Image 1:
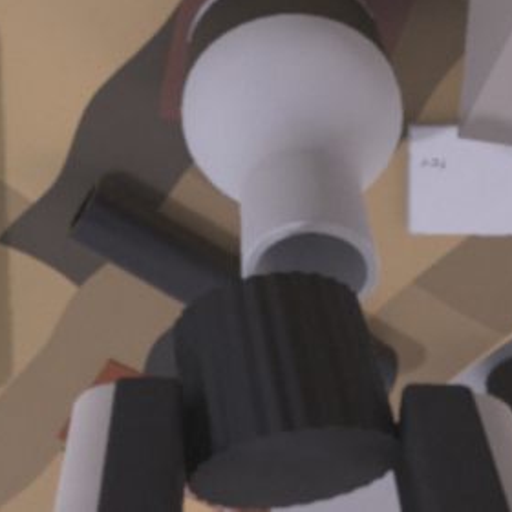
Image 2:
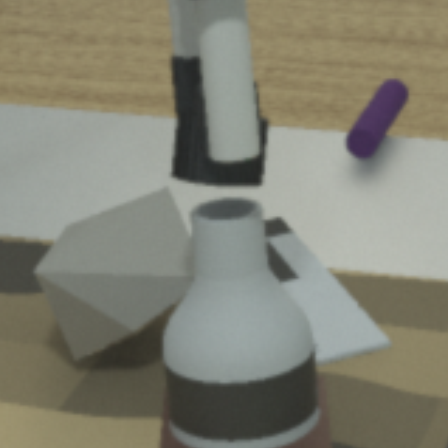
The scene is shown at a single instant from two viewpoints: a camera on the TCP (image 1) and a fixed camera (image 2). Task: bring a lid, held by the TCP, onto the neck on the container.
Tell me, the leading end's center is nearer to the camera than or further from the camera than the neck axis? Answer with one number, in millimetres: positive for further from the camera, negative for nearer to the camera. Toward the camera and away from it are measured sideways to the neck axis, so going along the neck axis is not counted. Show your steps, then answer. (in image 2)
Image 2: leading end at (217,180), neck at (226,209)
Image 1: leading end at (266,321), neck at (310,274)
Let g be the gap along the axis, d the offset away from image 2's camera, and s the offset to the right in image 2
s ≈ -2.1 mm
In image 2 it looks 9.1 mm out along the axis: 0.94 g + 0.34 d = 9.1
In image 1 it looks -7.5 mm across the axis (right is positive): 0.95 d - 0.32 s = -7.5
Solving: g = 12.8 mm, d = -8.6 mm
So: -8.6
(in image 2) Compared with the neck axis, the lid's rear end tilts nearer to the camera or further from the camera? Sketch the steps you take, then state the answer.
If it were straight, the lid would be seen about 71° from end-on
It's seen about 82° from end-on
Its rear end leans 82 - 71 = 11° further from the camera, so its leading end points nearer to the camera
So: Further
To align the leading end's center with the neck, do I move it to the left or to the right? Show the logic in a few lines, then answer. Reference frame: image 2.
Leading end at (217,180), neck at (226,209)
Gap along the axis ≈ 12.7 mm
Pushed straight on, it lands at (220,219)
Its miss has a component of 6.6 px to the left
Scale that way ≈ 3.19 px/mm
Offset = 6.6 / 3.19 = 2.1 mm
So: Right
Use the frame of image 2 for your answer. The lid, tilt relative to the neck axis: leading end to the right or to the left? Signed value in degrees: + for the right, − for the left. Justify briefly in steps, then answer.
Leading end at (217,180)
10 mm back along its center line: (220,148)
If it were straight, that would be at (214,149)
The difference has a component of 5.9 px to the right
At about 3.24 px/mm, that's 5.9 / 3.24 = 1.8 mm
Its rear end leans asin(1.8 / 10) = 10° that way, so its leading end points to the left
So: -10
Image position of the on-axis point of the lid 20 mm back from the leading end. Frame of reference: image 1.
(295,469)
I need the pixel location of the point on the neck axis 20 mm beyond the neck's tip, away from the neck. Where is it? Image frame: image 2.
(220,148)
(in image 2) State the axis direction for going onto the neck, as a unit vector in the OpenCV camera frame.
[0.08, 0.98, 0.18]
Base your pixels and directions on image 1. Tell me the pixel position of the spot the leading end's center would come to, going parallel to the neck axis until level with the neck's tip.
(263,257)
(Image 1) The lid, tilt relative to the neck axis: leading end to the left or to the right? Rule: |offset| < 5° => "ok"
Left
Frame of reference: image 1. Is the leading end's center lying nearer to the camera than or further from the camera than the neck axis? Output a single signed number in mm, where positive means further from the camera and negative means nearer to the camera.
-4.4
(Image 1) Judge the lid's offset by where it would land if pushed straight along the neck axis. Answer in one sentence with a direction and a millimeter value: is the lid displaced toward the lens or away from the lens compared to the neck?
It is displaced 4.4 mm toward the lens.
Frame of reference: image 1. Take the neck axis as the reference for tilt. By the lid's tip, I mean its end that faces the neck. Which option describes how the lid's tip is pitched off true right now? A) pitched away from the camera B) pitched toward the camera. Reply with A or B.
B
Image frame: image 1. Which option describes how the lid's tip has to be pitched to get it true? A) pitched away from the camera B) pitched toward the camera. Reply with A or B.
A
